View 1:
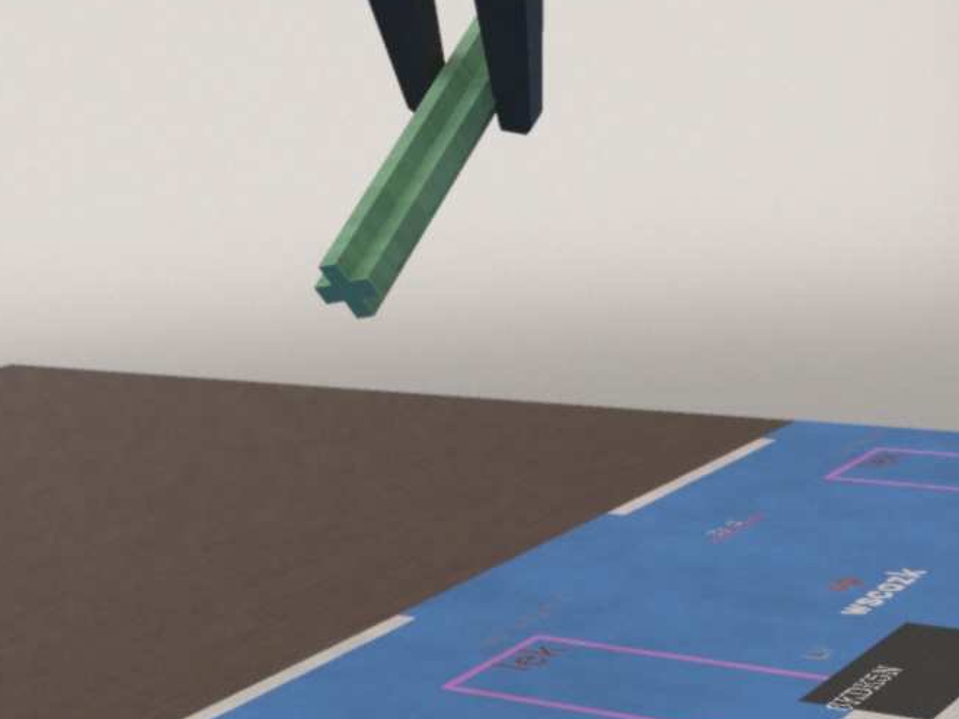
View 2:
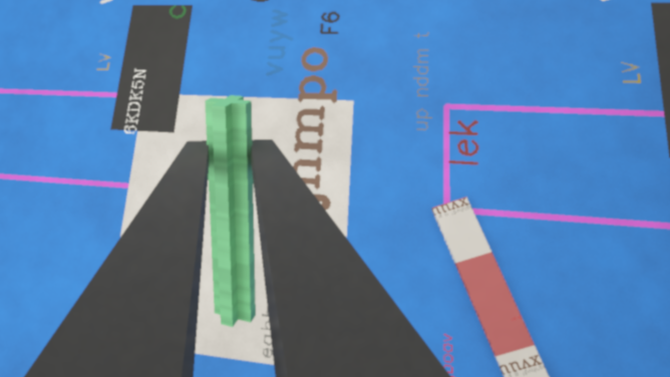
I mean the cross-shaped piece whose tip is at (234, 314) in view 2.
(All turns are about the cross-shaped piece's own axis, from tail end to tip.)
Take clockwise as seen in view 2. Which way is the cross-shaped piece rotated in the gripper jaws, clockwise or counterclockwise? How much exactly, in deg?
clockwise, 25°

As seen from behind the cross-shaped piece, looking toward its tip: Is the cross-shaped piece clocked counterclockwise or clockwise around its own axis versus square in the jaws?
clockwise

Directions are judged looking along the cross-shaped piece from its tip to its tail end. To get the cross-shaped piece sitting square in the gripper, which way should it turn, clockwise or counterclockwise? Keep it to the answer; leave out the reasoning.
clockwise

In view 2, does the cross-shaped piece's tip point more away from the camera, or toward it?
away

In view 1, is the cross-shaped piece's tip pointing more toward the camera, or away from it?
toward

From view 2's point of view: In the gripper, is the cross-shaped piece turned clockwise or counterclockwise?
clockwise
